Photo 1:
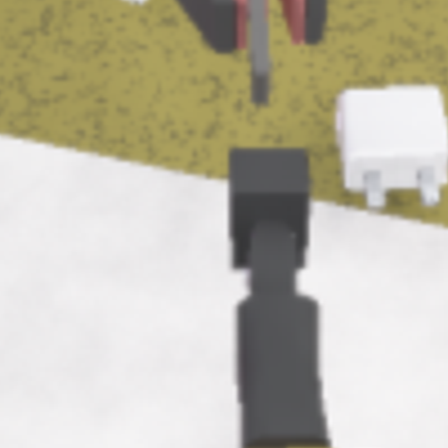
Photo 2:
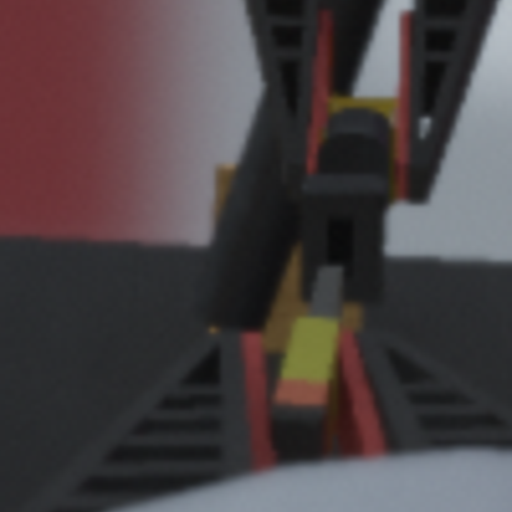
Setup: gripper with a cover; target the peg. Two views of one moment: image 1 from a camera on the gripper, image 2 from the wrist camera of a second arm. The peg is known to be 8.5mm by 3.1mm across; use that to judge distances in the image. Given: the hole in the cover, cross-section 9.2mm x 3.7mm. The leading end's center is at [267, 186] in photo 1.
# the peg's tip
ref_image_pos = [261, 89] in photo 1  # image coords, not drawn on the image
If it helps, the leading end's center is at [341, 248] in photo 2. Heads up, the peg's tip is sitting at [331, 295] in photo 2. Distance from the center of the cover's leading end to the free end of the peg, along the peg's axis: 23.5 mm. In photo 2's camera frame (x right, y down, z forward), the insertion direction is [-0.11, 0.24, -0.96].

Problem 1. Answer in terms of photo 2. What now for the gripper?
It's lined up and straight, so push it straight on.
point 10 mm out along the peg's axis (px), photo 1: [263, 129]
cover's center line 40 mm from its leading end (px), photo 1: [278, 386]
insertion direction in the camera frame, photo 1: [-0.04, -0.80, 0.60]
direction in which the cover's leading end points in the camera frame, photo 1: [-0.04, -0.80, 0.60]
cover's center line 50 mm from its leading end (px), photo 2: [356, 174]
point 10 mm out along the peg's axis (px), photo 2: [335, 274]
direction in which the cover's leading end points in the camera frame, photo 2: [-0.11, 0.24, -0.96]
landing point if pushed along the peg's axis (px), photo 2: [331, 295]
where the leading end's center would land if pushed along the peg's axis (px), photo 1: [261, 89]

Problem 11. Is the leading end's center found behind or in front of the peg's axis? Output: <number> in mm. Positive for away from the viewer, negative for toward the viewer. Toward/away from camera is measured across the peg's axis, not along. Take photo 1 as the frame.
0.0
